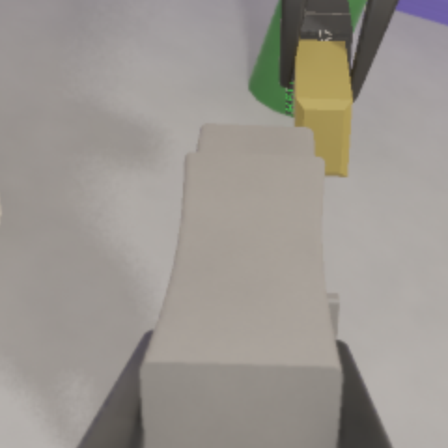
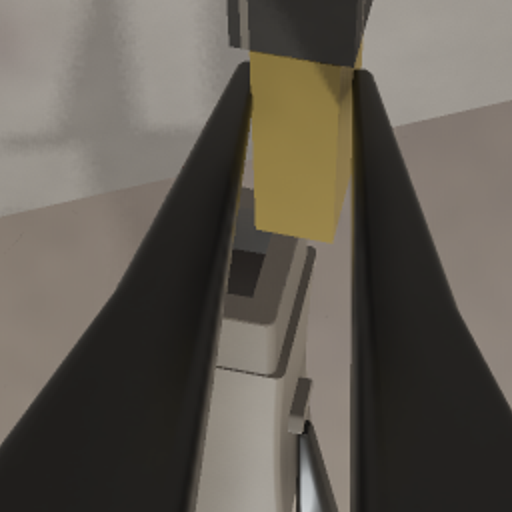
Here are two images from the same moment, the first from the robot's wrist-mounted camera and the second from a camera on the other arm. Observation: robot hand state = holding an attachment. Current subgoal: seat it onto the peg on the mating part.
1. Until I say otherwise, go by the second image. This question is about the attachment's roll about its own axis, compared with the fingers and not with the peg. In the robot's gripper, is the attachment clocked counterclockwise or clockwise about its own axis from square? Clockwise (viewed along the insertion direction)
counterclockwise
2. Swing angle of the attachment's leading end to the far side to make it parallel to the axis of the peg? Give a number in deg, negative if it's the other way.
-1
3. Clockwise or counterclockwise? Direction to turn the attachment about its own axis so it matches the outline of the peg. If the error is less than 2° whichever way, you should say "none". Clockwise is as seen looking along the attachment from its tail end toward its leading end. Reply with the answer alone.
none
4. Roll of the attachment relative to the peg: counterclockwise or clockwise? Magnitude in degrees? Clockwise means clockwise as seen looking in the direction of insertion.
clockwise, 1°
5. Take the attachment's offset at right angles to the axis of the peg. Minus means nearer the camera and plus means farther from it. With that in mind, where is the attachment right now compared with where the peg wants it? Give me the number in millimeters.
+6 mm
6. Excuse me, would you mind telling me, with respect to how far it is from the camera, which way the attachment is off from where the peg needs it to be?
Too far from the camera
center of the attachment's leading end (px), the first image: [255, 191]
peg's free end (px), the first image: [322, 141]
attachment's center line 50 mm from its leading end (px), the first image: [249, 307]
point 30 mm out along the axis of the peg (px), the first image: [326, 197]
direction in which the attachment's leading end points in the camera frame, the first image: [-0.03, -0.53, 0.84]
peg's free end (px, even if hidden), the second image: [307, 197]
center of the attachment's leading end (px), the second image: [231, 248]
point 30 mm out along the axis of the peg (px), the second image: [305, 290]
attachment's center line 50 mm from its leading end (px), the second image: [239, 380]
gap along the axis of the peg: 23 mm
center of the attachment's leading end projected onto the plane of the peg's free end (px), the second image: [226, 172]
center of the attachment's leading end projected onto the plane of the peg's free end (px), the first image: [258, 148]
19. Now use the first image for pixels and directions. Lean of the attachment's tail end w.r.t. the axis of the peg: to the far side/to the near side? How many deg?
near side, 1°
